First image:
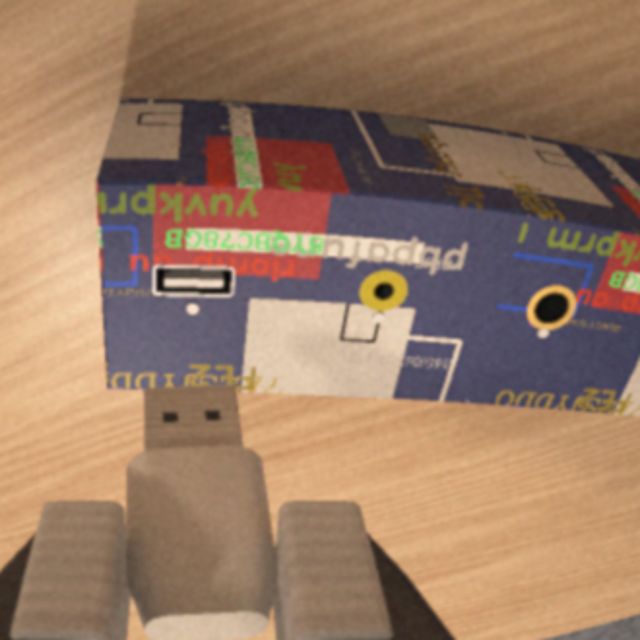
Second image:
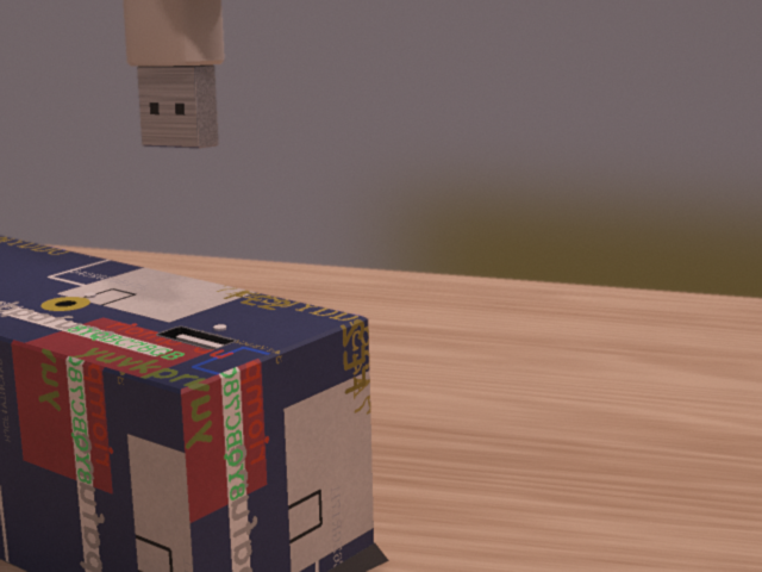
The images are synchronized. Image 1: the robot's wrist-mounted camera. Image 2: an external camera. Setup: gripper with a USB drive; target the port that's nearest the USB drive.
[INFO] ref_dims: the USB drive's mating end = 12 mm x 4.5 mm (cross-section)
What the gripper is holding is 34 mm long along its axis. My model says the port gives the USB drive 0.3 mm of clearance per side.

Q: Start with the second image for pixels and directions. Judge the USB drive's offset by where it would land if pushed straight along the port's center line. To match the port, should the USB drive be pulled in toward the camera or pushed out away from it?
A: Pushed out
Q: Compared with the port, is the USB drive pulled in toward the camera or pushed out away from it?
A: Pulled in
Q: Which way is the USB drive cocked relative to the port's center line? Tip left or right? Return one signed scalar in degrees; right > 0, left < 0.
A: 0
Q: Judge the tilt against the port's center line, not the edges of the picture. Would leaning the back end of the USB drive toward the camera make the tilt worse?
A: No
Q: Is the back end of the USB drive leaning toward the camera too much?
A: No
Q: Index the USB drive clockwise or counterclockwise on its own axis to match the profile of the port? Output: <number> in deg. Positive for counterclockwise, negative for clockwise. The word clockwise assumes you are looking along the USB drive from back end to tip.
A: -2
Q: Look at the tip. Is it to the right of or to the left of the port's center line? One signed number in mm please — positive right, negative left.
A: -1
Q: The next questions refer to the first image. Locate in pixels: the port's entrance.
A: [193, 281]
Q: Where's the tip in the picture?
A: [189, 396]
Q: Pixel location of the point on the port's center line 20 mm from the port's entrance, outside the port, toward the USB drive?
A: [192, 354]
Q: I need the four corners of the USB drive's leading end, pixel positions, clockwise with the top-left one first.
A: [142, 386], [235, 382], [234, 406], [144, 410]
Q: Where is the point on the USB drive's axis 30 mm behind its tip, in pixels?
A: [204, 595]
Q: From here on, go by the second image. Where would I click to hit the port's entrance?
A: [195, 337]
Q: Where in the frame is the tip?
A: [180, 146]
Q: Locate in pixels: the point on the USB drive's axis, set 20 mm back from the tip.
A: [172, 9]
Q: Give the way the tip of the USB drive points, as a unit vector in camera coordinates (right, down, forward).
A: [0.03, 0.98, 0.19]
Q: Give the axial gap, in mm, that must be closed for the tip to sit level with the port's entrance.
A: 31 mm
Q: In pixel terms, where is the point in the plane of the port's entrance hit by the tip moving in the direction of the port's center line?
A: [192, 340]
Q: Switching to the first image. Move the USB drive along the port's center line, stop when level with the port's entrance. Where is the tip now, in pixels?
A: [191, 275]
